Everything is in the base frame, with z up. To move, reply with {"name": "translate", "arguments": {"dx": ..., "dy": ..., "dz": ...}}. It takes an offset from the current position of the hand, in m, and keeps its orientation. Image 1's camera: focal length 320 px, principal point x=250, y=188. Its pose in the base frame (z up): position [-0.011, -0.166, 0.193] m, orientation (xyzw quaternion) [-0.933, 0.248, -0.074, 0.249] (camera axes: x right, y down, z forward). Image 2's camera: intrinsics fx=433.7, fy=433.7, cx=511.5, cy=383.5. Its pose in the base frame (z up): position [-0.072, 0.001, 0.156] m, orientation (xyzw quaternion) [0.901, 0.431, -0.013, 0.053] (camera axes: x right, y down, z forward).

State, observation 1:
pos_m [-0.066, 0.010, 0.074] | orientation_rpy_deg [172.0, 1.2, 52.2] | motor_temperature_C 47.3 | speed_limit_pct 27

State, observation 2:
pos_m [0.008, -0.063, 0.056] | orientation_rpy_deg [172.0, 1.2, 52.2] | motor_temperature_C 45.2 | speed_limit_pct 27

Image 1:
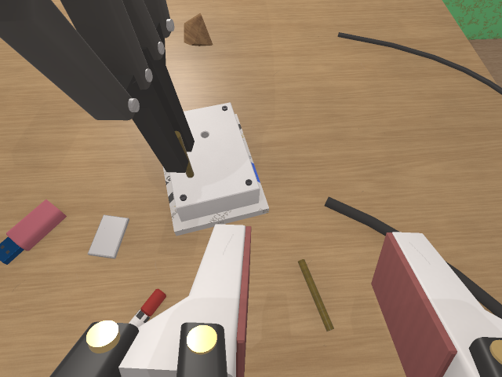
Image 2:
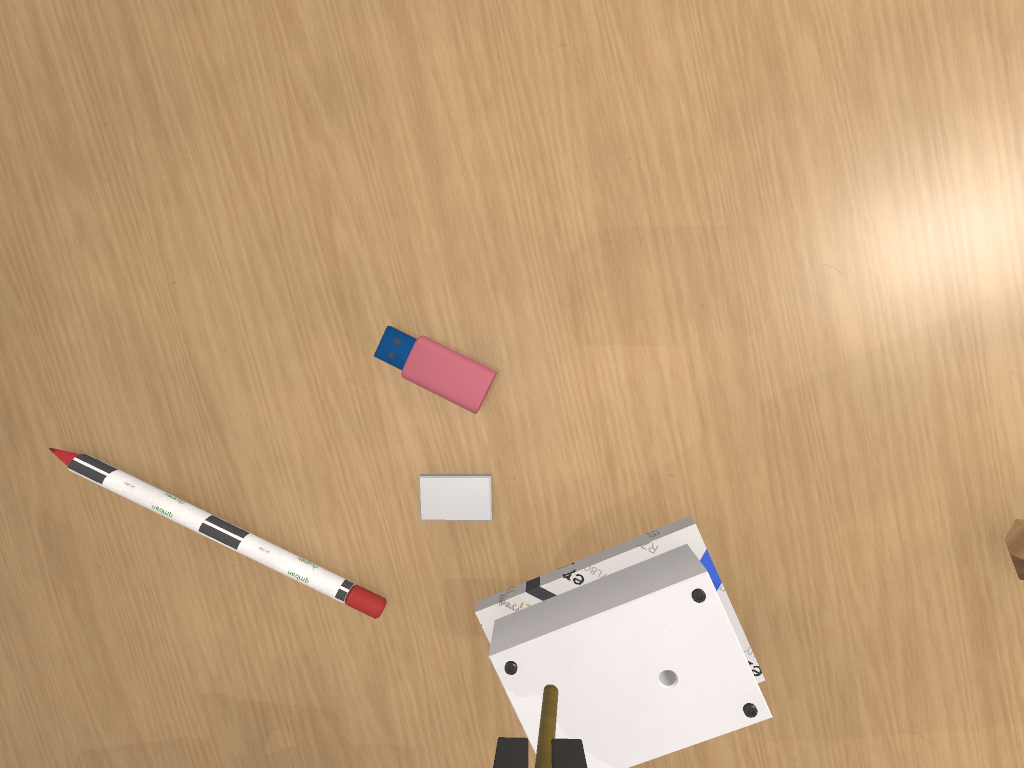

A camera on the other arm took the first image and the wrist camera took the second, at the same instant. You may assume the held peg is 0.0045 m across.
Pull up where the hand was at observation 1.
[-0.066, 0.010, 0.074]
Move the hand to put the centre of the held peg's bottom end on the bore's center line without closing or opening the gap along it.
{"name": "translate", "arguments": {"dx": 0.023, "dy": 0.029, "dz": 0.000}}
